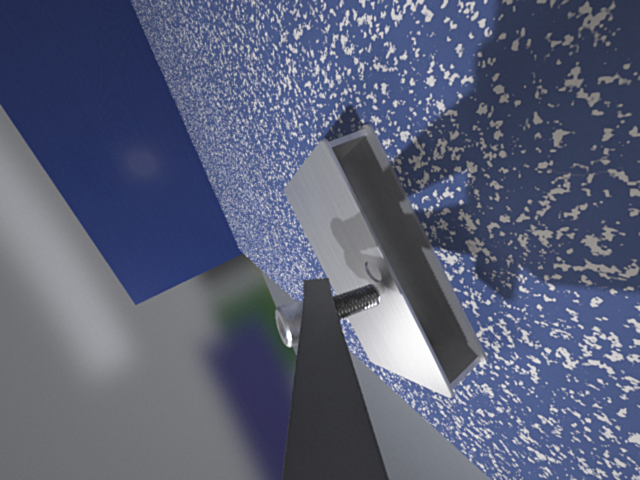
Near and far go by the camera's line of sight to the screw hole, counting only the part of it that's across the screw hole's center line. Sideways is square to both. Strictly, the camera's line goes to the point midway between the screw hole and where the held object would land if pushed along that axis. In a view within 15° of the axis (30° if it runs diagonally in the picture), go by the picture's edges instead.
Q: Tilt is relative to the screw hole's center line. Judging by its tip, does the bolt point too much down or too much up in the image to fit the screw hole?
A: down

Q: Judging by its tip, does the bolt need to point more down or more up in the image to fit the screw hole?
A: up

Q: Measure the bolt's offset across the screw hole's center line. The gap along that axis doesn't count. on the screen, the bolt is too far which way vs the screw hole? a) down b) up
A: a
